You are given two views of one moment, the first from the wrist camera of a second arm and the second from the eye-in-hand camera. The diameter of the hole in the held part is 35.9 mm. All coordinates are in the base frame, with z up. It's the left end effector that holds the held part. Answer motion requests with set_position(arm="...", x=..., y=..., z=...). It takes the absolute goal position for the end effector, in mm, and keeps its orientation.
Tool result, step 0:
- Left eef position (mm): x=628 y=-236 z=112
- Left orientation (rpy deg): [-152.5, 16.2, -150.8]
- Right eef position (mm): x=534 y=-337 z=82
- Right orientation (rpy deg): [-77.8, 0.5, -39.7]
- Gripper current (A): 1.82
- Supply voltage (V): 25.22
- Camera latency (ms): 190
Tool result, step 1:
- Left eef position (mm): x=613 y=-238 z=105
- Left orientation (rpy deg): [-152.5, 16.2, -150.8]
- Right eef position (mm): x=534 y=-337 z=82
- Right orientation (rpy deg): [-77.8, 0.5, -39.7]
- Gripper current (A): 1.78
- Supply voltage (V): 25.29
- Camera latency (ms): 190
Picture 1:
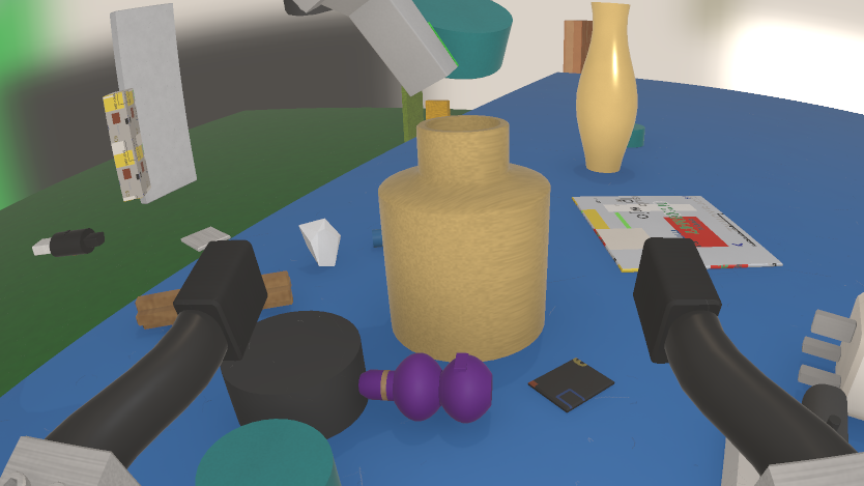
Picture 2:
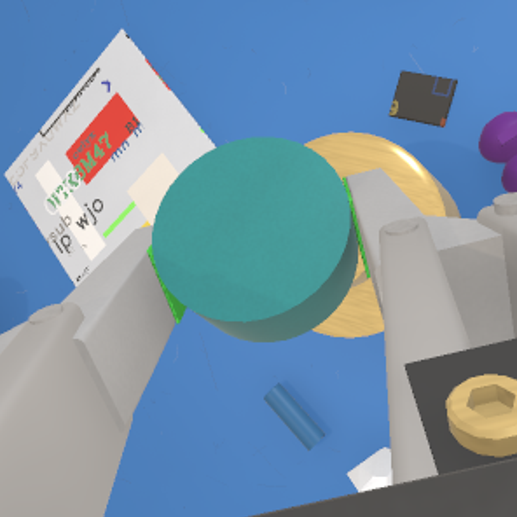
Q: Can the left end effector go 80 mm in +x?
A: set_position(arm="left", x=693, y=-238, z=105)
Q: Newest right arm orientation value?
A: [-77.8, 0.5, -39.7]
